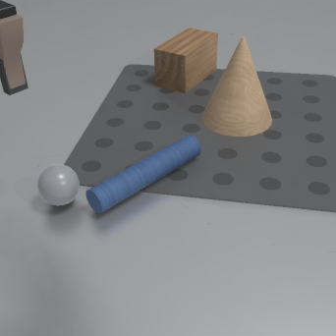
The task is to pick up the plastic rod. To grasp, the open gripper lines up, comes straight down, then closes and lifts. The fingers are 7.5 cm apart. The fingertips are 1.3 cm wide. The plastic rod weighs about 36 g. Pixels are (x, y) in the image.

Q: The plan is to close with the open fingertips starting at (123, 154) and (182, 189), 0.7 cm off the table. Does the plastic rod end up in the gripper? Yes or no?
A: Yes
